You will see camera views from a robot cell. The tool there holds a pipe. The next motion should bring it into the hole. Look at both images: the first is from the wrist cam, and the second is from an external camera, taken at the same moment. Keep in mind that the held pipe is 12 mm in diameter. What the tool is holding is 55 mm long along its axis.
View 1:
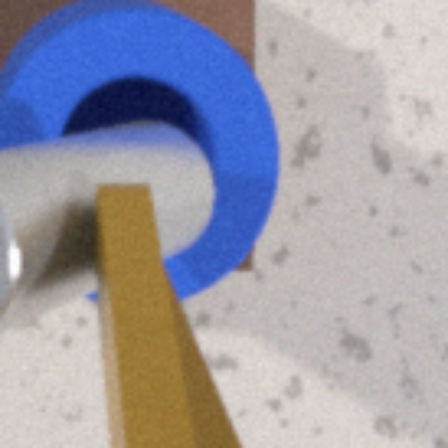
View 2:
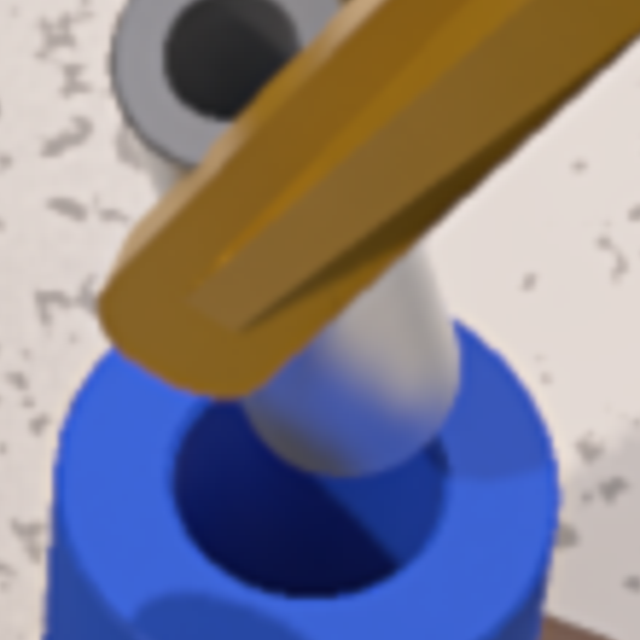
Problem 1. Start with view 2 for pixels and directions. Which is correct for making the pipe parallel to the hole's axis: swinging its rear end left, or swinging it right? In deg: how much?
8 deg right

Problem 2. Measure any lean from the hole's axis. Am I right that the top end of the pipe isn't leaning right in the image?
Yes

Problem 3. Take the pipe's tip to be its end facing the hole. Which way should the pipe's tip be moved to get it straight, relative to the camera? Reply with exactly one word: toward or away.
toward

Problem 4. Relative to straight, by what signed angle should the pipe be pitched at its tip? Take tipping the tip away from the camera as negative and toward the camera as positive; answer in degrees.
+18°

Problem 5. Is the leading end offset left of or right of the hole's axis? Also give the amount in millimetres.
1.6 mm right

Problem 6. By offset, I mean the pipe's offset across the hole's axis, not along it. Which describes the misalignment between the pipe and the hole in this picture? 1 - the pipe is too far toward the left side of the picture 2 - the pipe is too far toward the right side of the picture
2
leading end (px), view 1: [149, 189]
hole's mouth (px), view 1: [135, 156]
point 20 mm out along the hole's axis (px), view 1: [152, 185]
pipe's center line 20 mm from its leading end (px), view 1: [84, 210]
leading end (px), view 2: [349, 368]
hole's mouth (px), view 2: [307, 480]
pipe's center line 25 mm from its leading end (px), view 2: [298, 234]
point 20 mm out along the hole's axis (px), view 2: [330, 275]
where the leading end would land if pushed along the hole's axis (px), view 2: [335, 484]
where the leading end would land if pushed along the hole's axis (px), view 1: [140, 173]

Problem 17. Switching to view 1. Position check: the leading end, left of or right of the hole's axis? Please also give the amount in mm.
0.4 mm right
